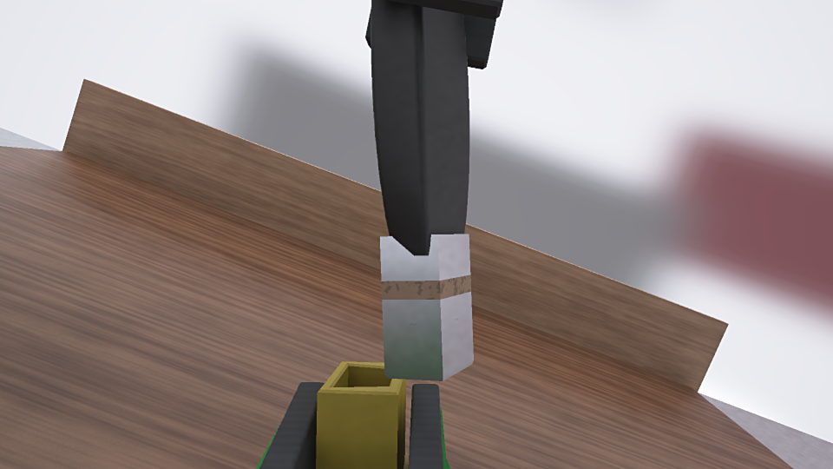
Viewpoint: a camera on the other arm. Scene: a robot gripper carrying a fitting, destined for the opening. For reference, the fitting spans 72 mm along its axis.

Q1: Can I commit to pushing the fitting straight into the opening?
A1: No. Tilt the fitting's rear end 3° right, pivoting on its tip. Twist it 26° counterclockwise, as seen from its rear end. Shift the fitting 11.2 mm left and 12.0 mm to the far side. Then slide it straight in.

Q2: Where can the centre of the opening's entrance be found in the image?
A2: (366, 375)

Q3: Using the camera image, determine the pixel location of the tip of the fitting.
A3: (433, 369)

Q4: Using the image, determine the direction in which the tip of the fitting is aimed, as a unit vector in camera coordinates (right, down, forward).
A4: [0.04, 1.00, -0.01]

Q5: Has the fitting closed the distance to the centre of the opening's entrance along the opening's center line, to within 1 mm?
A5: No

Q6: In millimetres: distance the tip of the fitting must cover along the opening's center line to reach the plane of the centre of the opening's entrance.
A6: 4.3 mm

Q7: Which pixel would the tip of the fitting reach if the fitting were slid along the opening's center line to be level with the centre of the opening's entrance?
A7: (433, 397)
